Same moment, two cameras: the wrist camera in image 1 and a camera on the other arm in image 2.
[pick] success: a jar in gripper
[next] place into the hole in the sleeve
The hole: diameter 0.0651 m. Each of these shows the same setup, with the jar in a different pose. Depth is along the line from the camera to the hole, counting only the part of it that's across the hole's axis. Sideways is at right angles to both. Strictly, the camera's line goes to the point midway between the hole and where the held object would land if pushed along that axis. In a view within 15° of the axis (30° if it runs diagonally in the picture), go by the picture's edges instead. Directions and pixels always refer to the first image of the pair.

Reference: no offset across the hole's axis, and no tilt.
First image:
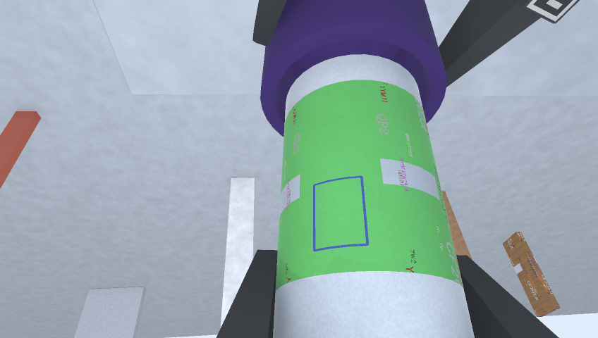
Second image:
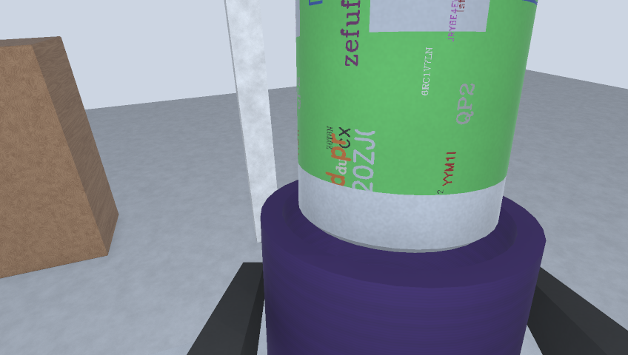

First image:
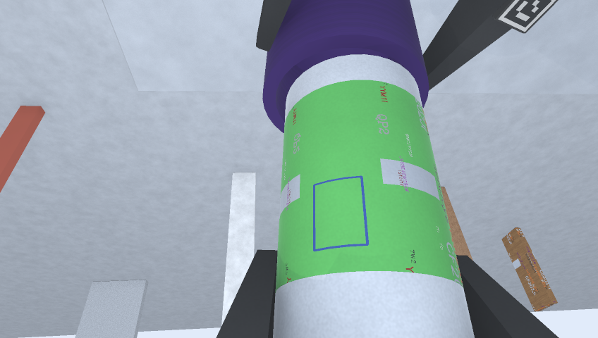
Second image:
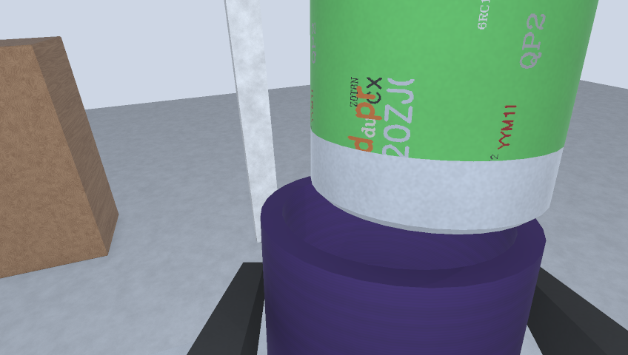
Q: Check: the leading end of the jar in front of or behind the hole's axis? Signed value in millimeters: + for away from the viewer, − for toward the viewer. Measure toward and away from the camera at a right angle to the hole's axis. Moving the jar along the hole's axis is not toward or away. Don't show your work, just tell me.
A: -12.3
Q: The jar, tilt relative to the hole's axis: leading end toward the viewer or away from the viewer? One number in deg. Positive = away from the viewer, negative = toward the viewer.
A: 0.7
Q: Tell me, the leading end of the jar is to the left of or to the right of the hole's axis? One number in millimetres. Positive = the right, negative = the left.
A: 3.1
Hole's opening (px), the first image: (343, 103)
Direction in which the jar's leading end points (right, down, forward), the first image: [0.02, -0.85, 0.53]

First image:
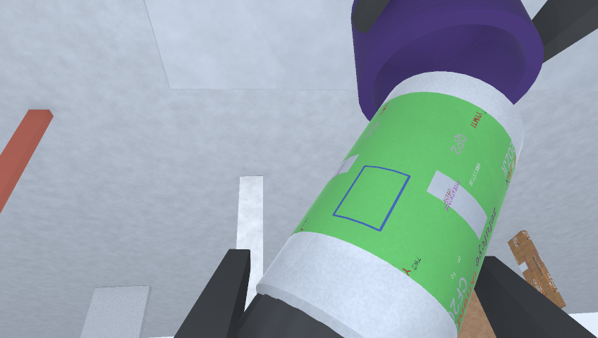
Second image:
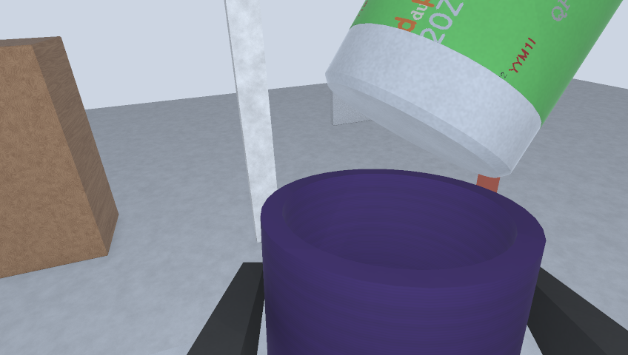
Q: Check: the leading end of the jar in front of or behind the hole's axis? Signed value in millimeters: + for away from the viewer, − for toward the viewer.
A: -1.5
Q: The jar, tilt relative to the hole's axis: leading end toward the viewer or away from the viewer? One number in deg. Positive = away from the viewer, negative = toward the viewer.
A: 18.1
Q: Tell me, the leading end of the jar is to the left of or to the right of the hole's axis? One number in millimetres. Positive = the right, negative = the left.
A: -2.7
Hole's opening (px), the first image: (444, 87)
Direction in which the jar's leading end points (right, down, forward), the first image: [0.53, -0.70, 0.48]

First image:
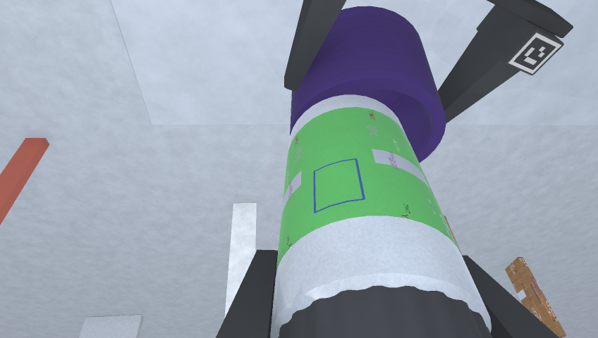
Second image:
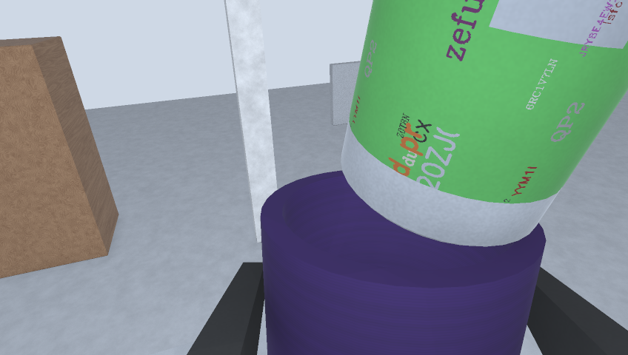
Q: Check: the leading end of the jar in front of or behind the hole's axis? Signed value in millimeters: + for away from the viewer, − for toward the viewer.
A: -5.5
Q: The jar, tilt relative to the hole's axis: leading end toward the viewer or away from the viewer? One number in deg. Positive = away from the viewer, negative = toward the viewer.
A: 18.5
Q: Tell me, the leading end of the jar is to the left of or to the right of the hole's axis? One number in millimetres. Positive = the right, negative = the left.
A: -10.2
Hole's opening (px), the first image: (365, 138)
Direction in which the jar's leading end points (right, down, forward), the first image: [0.02, -0.57, 0.82]

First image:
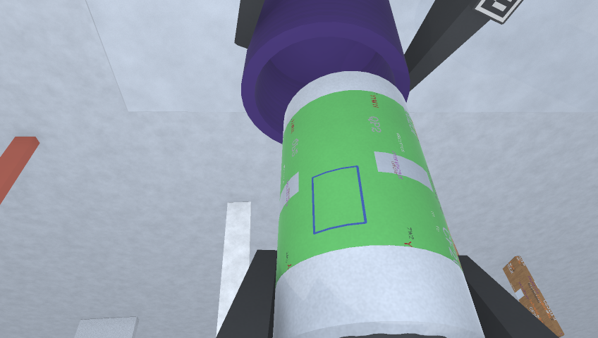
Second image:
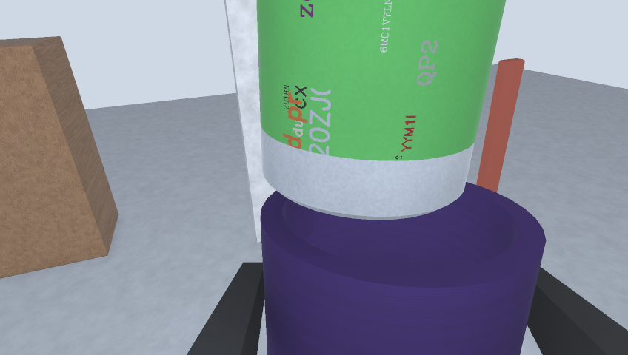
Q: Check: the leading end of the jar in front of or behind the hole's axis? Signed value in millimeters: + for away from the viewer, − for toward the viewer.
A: 5.1
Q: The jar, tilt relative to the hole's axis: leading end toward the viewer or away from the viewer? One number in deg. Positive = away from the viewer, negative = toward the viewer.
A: 5.5
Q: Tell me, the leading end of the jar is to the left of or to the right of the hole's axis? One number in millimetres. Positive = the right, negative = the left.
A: 8.5
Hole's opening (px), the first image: (324, 99)
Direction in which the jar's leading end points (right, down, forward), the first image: [0.00, -0.74, 0.67]

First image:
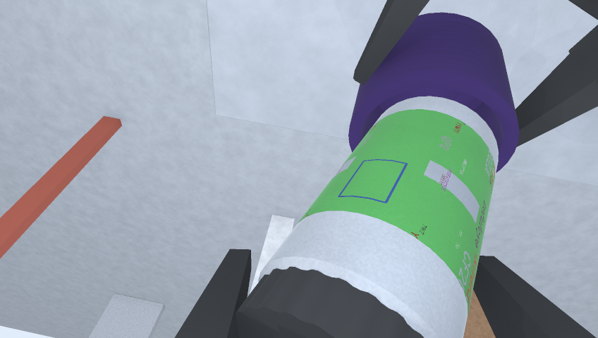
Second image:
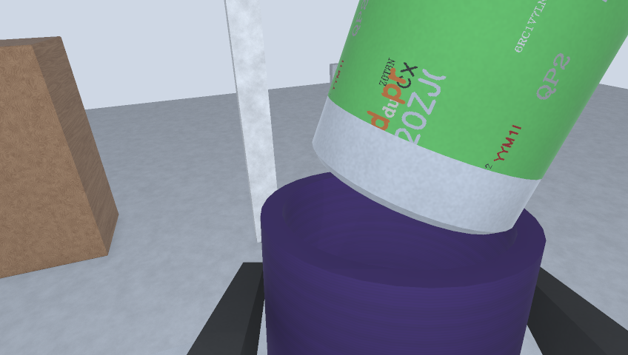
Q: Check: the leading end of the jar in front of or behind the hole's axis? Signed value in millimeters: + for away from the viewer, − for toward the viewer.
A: -5.1
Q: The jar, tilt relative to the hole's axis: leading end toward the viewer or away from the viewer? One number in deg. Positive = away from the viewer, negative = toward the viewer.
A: 13.5
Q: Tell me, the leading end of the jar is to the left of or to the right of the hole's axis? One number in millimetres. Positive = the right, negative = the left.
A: 1.4
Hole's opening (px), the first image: (426, 143)
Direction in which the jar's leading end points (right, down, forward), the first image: [0.49, -0.54, 0.68]
